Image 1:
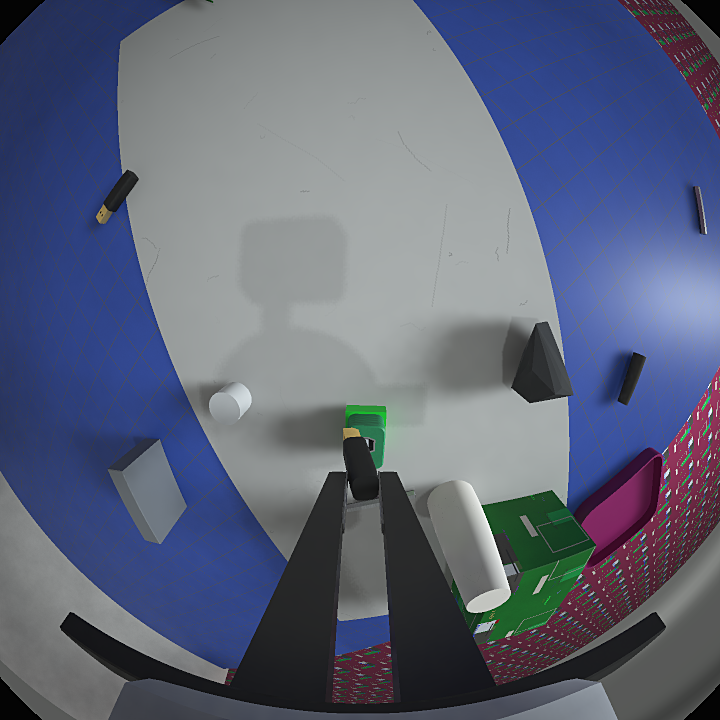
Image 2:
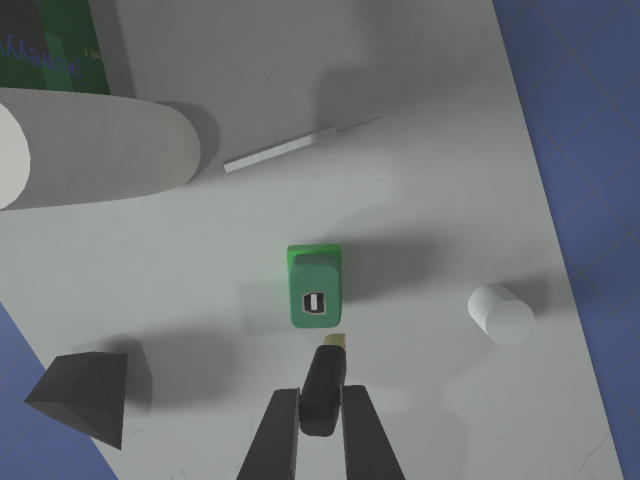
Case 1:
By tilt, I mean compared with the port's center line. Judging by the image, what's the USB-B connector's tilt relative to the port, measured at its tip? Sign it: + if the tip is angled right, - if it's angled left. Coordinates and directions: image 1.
-10°
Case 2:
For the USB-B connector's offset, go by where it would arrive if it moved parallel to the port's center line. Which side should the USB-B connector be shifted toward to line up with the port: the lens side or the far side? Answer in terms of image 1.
the far side
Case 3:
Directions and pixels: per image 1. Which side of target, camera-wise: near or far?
Near.
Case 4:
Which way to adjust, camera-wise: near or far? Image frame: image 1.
Far.
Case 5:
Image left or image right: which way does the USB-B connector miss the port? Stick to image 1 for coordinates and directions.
Image left
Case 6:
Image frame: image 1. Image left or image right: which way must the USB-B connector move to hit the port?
Image right
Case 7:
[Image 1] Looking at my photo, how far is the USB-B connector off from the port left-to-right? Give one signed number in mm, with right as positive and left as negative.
-7.8 mm
